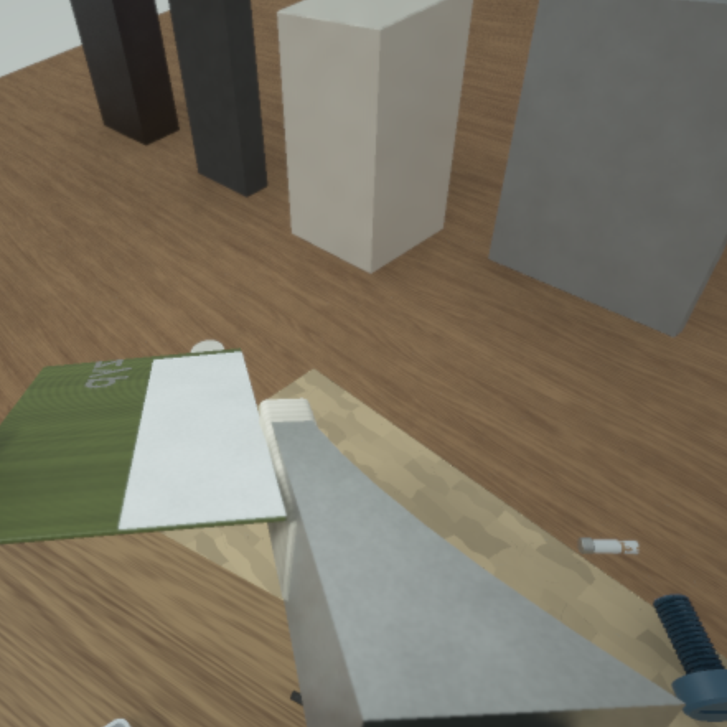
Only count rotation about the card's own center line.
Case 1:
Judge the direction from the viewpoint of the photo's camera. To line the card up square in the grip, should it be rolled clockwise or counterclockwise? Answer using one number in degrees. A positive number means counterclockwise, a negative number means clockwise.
-4
